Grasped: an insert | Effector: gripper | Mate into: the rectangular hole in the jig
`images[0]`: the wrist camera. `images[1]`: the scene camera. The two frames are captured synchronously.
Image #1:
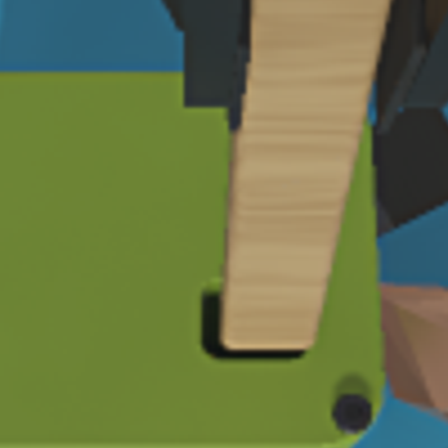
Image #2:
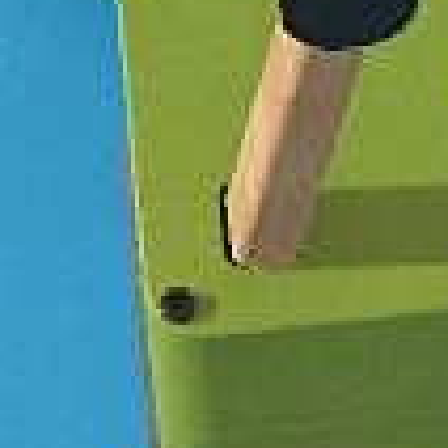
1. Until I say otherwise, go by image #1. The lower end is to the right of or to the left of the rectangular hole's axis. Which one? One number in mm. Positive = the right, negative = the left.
2.0
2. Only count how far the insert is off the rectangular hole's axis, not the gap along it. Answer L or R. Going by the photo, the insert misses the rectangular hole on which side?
R
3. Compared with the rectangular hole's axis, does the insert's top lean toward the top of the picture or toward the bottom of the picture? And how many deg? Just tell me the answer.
11 degrees up
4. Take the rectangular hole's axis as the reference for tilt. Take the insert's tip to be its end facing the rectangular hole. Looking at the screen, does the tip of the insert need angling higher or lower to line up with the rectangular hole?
Higher
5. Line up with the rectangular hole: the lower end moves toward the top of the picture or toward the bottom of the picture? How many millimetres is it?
0.0 mm
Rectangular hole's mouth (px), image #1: [254, 319]
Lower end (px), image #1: [267, 317]
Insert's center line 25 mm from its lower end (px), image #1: [278, 242]
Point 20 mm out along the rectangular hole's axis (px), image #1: [262, 286]
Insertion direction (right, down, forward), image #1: [0.00, 0.34, 0.94]
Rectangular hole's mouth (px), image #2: [260, 221]
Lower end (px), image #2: [261, 227]
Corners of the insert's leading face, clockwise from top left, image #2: [225, 189], [288, 189], [298, 265], [233, 266]
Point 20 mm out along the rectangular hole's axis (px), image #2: [256, 155]
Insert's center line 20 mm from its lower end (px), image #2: [282, 160]
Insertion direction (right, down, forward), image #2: [0.01, 0.66, 0.75]
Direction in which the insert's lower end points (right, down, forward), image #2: [-0.18, 0.67, 0.72]
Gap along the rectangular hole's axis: 1.2 mm
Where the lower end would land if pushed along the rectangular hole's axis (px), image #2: [261, 231]
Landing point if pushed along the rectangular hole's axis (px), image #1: [267, 319]
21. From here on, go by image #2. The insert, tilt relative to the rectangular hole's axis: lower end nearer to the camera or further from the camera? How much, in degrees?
1 degree nearer
